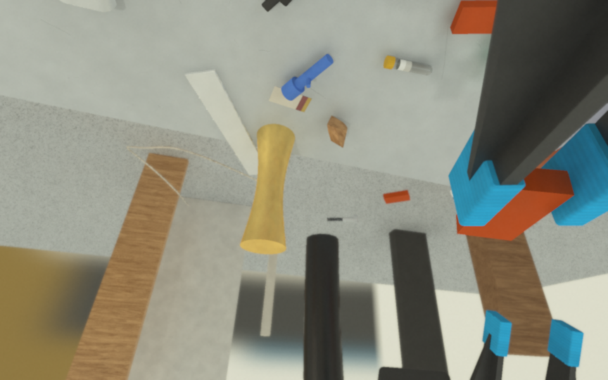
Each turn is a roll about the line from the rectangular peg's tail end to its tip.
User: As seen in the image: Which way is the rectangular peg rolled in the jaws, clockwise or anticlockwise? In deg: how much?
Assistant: 8° clockwise
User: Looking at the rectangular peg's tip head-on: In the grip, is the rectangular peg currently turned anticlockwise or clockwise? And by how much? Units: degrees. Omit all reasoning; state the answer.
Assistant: 8° anticlockwise
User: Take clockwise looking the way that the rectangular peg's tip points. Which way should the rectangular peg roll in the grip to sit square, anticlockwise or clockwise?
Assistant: anticlockwise
